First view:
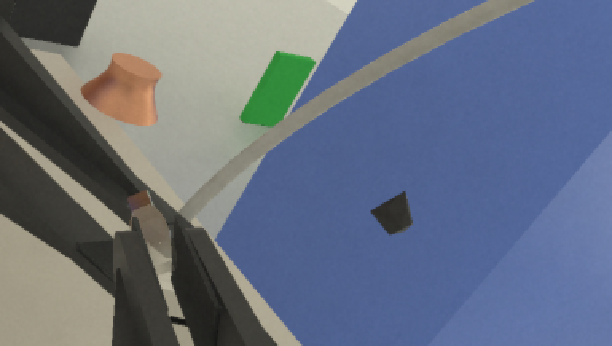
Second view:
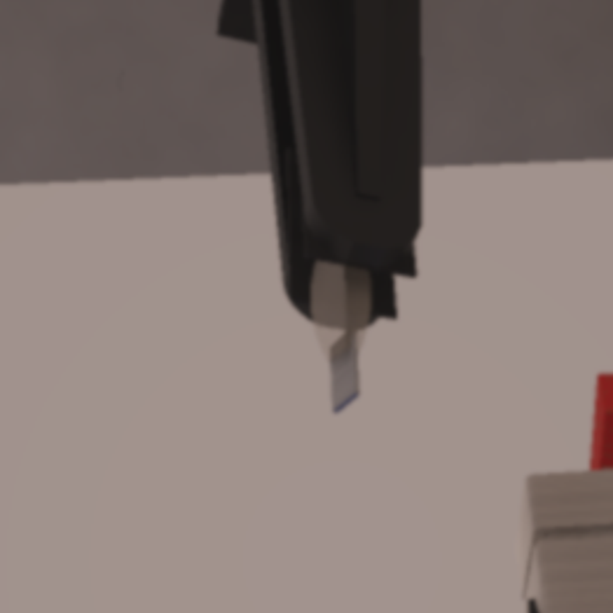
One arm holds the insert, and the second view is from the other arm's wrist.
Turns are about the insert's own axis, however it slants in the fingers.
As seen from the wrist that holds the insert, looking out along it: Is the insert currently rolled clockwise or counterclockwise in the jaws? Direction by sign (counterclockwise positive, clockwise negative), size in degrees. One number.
22

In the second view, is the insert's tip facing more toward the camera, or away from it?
toward

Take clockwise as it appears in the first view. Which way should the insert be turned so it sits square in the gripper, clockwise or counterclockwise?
clockwise

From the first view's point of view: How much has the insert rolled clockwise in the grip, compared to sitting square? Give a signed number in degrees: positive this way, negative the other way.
-22
